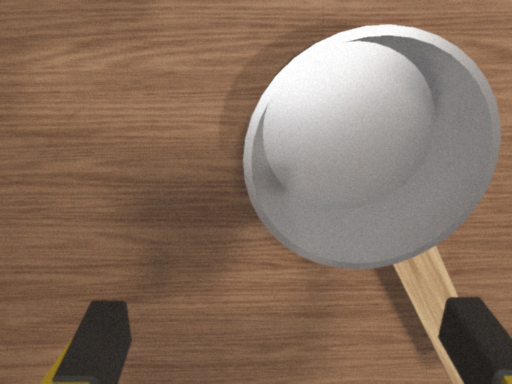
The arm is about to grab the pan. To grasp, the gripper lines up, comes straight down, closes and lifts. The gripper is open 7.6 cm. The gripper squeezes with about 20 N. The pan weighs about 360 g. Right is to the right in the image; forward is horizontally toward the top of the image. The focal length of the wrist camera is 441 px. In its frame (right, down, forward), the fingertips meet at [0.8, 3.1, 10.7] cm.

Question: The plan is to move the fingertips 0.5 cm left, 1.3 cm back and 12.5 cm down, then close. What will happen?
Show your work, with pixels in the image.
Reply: Open fingertips: [181, 176] and [328, 175]
Their height above the table: 1.7 cm
Way in: clear.
The fingers overlap it by 3.2 cm from their tips.
Width at the pads: 1.2 cm
Once gripped, the pads press on it about 20° from head-on.
Weight: about 360 g
Center of mass: [362, 155], 5.3 cm horizontally from the middle of where it's gripped
That's more twist than the pads can resist.
Answer: It swings in the fingers, since they grip too far from its center of mass.

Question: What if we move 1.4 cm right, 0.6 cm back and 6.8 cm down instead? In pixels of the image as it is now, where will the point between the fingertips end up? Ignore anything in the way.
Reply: [307, 215]

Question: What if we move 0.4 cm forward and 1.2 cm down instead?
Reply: [283, 277]

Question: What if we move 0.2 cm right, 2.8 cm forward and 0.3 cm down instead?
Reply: [298, 212]

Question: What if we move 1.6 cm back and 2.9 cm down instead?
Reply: [277, 298]

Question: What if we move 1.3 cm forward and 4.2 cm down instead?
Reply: [276, 198]

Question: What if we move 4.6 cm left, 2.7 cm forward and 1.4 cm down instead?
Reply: [96, 195]
